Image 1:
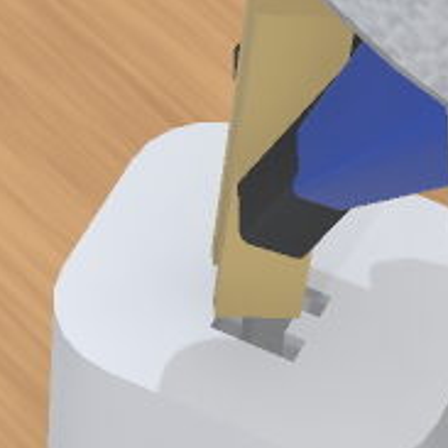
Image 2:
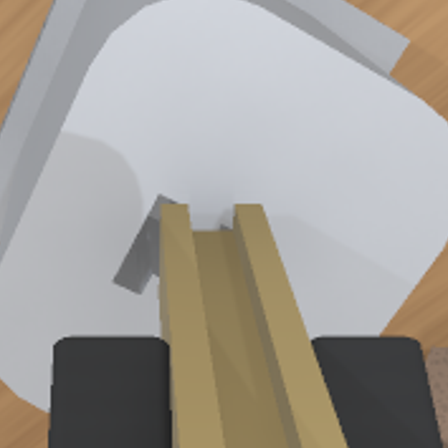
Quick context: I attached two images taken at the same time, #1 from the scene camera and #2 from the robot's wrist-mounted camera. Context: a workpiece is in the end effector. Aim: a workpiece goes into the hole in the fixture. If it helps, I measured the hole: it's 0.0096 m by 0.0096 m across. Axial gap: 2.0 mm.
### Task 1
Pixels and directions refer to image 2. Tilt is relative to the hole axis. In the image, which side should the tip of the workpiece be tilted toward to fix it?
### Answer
Left

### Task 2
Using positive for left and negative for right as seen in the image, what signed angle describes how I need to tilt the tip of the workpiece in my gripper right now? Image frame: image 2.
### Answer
2°

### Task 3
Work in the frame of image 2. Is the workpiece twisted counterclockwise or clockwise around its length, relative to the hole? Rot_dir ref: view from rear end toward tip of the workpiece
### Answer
Counterclockwise

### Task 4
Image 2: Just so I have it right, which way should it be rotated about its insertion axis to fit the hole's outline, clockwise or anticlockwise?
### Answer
Clockwise

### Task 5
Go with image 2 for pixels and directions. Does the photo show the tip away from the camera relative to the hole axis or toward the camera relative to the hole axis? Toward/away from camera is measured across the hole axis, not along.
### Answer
Toward

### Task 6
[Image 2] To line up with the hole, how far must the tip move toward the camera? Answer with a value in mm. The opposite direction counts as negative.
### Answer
-1

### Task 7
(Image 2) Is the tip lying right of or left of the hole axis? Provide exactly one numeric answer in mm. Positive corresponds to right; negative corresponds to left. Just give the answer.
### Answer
3
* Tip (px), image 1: [255, 282]
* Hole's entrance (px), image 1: [271, 311]
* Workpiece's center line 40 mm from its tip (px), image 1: [295, 37]
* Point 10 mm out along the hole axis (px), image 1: [279, 253]
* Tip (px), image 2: [208, 251]
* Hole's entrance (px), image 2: [180, 260]
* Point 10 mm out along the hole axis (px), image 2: [190, 307]
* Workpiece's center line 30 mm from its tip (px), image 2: [243, 440]
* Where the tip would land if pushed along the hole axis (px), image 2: [206, 242]
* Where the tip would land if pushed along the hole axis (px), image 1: [254, 293]
